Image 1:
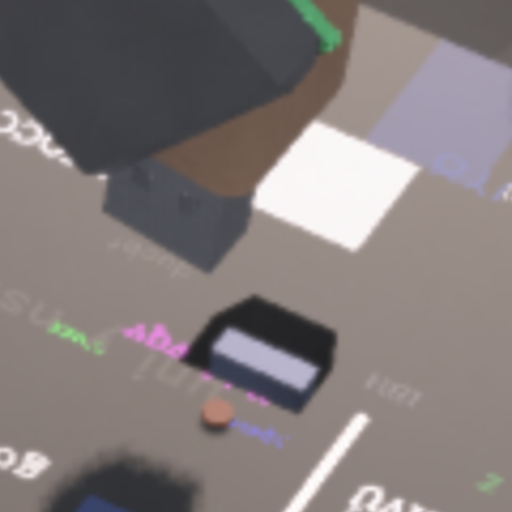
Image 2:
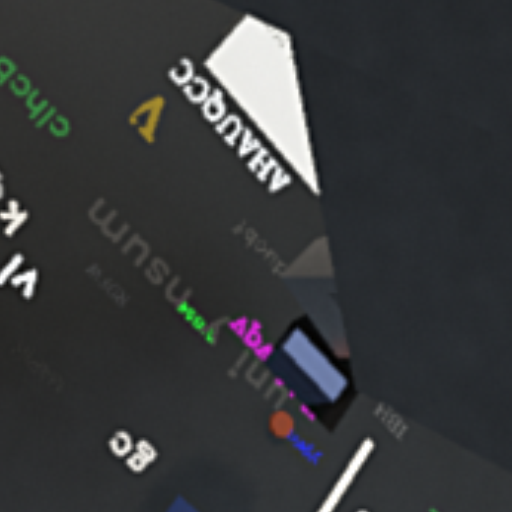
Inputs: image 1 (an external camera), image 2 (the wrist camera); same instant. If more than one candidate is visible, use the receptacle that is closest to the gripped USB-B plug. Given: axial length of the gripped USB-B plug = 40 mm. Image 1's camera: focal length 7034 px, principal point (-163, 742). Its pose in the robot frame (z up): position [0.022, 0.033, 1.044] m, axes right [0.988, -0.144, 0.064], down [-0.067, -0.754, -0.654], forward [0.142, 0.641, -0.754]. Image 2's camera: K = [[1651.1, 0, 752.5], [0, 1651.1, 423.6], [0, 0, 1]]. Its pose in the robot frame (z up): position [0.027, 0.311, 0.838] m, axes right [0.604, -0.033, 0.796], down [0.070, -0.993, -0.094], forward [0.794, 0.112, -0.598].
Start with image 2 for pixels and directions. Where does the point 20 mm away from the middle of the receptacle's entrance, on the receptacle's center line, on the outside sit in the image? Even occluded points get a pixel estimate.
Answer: (491, 333)
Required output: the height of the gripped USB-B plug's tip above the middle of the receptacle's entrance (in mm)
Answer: 8.4 mm
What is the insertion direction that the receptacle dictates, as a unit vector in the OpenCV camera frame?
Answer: [-0.80, 0.09, 0.60]
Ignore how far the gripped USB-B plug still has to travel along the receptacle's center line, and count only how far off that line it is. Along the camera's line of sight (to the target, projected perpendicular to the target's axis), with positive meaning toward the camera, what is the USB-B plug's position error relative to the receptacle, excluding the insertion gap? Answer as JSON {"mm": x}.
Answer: {"mm": 3.7}
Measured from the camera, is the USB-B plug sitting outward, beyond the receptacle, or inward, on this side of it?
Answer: Inward
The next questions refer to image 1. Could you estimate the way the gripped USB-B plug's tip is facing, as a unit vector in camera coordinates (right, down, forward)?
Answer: [-0.06, 0.53, 0.85]
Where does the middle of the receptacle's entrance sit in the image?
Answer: (266, 350)
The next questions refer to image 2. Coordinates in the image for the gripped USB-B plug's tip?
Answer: (337, 286)
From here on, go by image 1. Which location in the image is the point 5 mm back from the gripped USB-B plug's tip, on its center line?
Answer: (195, 160)
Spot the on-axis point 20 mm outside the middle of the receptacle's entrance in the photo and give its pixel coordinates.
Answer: (303, 121)
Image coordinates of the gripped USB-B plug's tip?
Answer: (187, 208)
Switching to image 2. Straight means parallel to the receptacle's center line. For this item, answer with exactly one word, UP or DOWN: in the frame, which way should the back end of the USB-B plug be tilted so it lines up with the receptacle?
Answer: UP
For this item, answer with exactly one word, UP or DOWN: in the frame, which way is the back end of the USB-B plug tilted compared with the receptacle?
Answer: DOWN
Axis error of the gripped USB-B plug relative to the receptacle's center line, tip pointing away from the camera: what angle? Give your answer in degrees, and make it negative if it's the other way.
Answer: +4
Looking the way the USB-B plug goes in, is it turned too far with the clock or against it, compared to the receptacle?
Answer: With it
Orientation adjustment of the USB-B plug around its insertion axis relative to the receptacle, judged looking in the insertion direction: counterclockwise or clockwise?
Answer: counterclockwise
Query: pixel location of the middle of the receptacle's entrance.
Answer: (321, 364)
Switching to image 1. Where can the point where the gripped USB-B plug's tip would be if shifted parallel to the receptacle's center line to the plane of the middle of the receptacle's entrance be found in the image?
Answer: (173, 303)
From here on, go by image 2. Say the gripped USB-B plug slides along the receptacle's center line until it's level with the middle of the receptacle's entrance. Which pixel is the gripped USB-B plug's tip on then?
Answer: (269, 301)
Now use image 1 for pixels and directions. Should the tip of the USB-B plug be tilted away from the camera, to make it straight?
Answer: No
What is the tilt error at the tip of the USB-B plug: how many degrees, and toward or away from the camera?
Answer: 9° away from the camera
